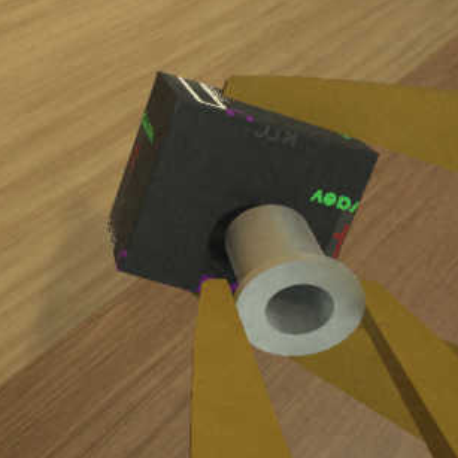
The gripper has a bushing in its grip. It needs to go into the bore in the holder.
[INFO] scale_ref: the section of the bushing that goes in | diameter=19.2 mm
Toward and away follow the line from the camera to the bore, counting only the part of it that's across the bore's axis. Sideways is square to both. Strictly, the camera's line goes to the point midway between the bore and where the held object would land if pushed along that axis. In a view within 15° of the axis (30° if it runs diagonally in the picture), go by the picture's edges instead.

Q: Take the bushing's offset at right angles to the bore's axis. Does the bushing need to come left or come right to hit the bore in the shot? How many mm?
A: Left, 4.0 mm
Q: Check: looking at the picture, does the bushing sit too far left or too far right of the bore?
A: Too far right
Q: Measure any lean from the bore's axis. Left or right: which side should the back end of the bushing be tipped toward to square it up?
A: Right
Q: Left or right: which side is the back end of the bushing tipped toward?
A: Left
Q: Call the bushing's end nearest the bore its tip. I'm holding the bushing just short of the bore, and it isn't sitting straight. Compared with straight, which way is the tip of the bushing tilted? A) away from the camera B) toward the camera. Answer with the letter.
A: B
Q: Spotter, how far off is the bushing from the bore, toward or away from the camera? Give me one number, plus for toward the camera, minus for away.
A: +6.1 mm
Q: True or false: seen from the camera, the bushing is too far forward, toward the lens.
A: True
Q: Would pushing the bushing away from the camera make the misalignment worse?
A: No
